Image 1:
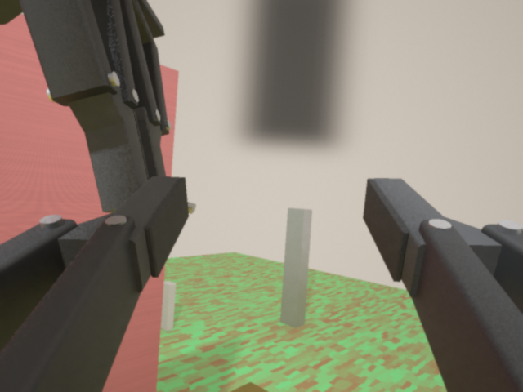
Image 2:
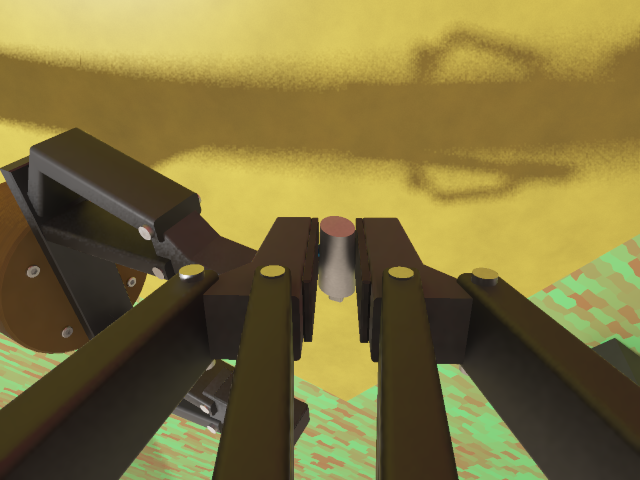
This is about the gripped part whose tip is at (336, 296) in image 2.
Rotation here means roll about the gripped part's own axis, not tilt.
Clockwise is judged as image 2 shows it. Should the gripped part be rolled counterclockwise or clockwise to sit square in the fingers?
Counterclockwise
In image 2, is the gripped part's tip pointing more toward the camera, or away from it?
Away
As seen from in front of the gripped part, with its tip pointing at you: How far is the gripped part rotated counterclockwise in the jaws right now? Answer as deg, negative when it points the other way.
+17.4
